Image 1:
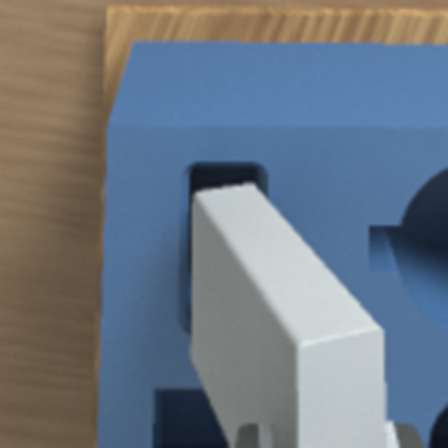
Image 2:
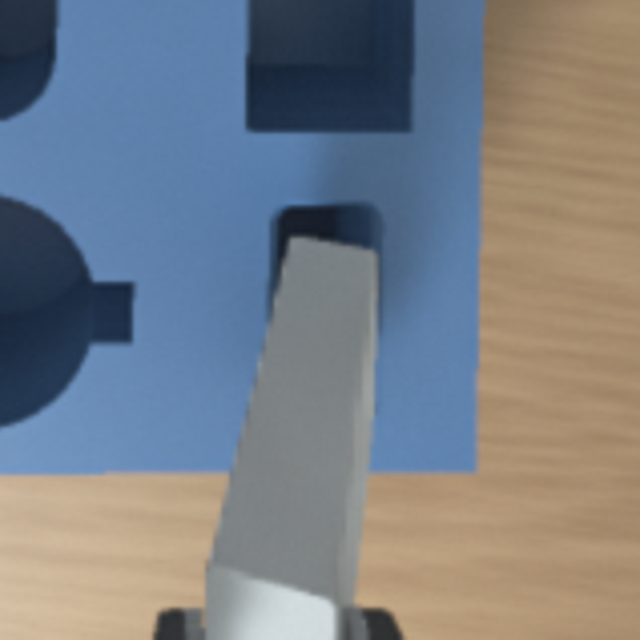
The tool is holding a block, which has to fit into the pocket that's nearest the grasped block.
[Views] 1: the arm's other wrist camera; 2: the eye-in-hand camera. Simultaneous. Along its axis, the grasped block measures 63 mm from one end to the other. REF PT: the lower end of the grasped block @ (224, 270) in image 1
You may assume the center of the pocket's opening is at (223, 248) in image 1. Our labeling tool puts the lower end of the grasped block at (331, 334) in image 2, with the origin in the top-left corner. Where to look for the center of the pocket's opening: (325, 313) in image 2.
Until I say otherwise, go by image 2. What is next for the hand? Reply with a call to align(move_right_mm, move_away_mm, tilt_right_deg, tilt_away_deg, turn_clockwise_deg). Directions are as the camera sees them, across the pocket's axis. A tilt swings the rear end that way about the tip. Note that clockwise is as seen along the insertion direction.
align(0.1, 0.5, 19, -3, 0)
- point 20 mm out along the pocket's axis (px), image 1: (223, 307)
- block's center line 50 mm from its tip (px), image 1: (311, 409)
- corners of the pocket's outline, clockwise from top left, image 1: (189, 169), (261, 169), (257, 327), (184, 327)
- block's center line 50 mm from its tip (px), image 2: (284, 610)
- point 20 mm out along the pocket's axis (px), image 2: (346, 384)
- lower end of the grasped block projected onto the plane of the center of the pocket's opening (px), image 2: (323, 310)
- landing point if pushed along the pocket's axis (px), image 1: (224, 250)
